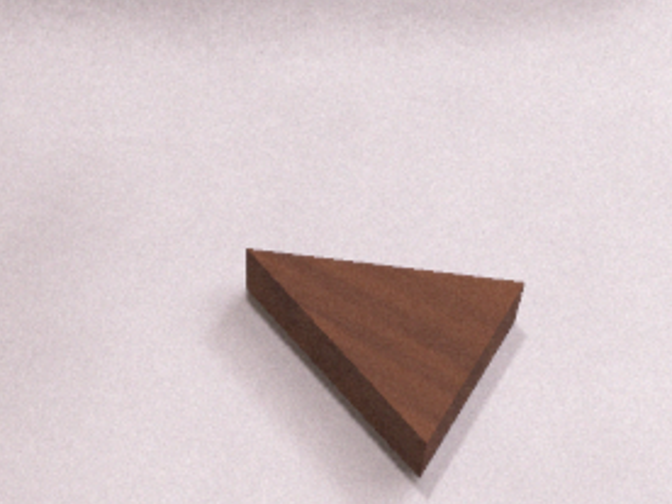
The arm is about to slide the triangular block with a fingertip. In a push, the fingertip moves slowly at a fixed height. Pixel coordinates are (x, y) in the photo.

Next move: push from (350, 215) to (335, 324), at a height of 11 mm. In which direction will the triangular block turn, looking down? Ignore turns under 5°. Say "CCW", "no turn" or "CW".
CCW
